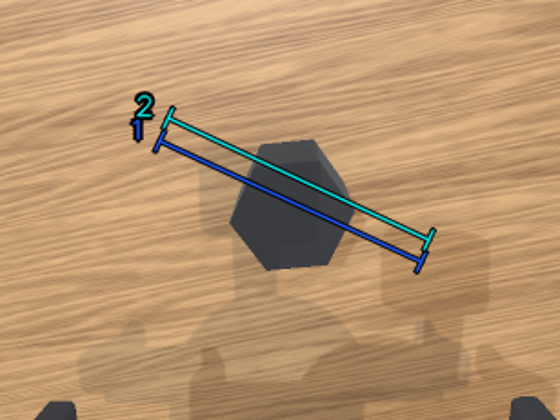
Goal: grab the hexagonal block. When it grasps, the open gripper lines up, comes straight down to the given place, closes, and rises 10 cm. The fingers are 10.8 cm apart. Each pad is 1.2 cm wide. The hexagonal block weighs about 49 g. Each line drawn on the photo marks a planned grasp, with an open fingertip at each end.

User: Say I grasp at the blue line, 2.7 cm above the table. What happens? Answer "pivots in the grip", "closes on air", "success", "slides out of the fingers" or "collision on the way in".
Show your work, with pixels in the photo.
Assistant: Open fingertips: [159, 141] and [421, 261]
Way in: clear.
The fingers overlap it by 1.7 cm from their tips.
Width at the pads: 3.7 cm
Once gripped, the pads press on it head-on.
Weight: about 49 g
Center of mass: [291, 200], 0.1 cm horizontally from the middle of where it's gripped
The pads can hold that.
Answer: success
